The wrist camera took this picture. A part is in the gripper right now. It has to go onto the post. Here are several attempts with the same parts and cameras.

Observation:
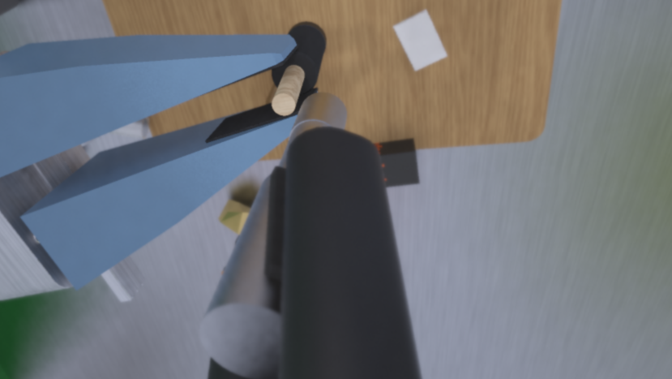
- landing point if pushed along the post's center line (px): (324,110)

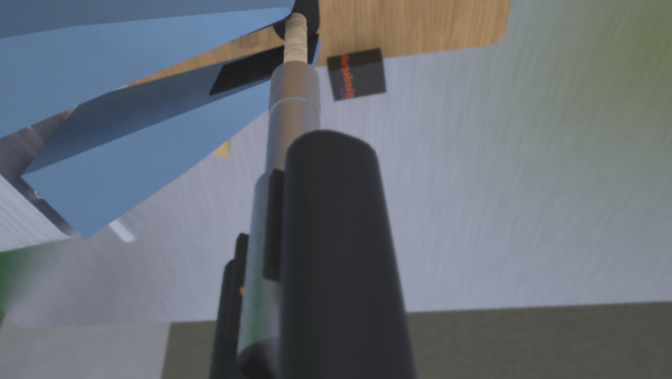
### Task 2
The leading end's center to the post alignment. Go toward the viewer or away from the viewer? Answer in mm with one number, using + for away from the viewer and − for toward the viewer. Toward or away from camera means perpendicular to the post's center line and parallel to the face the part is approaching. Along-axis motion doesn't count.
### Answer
0.0
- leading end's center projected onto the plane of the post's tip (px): (295,61)

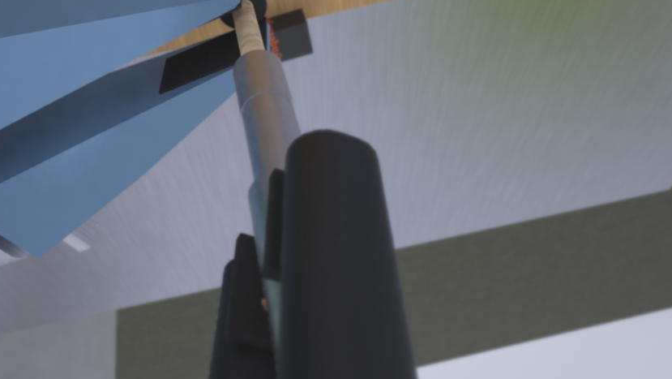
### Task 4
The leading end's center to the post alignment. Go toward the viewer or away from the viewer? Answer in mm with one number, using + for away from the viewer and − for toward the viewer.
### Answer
-0.1
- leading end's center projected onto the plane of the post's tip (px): (253,53)

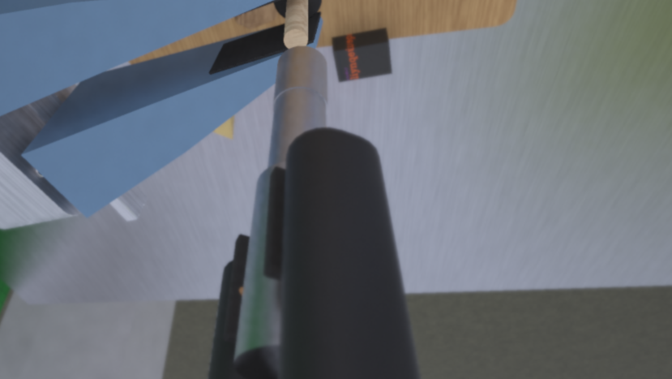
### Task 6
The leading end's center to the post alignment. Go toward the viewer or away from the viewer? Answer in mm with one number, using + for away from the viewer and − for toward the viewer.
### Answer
-0.6
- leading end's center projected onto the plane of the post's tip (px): (302,42)
